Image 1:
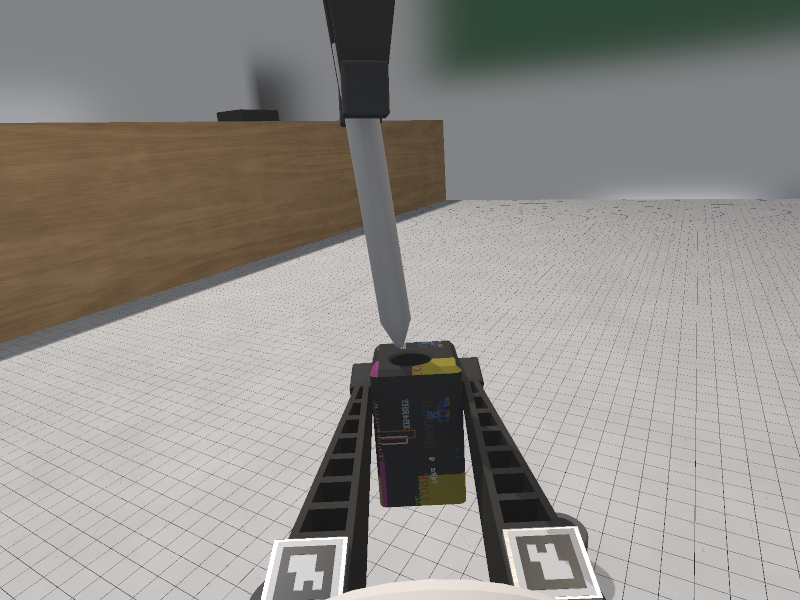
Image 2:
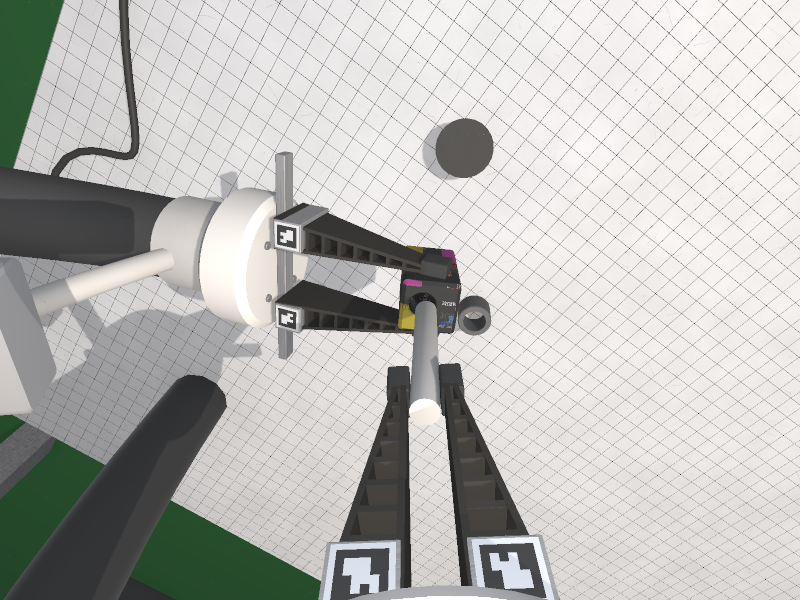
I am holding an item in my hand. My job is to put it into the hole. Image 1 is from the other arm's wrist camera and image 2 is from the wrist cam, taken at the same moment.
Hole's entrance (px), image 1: (410, 358)
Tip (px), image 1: (399, 346)
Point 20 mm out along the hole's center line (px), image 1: (407, 304)
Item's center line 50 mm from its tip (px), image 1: (376, 207)
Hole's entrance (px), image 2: (422, 305)
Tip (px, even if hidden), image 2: (425, 303)
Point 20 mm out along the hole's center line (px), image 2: (423, 323)
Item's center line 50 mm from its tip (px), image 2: (425, 345)
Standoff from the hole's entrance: 4 mm
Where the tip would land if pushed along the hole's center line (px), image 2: (425, 300)
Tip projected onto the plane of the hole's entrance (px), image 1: (400, 357)
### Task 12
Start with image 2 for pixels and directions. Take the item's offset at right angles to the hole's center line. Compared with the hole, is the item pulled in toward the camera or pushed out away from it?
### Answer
Pulled in
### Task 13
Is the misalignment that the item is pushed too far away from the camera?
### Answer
No
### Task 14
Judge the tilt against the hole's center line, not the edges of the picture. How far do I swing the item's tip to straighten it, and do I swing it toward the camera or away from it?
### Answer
6°, toward the camera
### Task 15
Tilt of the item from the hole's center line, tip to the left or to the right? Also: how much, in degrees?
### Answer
Right, 1°
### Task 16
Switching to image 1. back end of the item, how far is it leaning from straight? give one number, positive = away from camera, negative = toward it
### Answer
-2°
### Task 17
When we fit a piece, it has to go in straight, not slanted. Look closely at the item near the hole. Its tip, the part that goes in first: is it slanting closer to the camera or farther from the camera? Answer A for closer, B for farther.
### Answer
B
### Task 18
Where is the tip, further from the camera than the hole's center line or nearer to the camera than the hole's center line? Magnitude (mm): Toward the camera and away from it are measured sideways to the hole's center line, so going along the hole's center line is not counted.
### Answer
Further, 2 mm
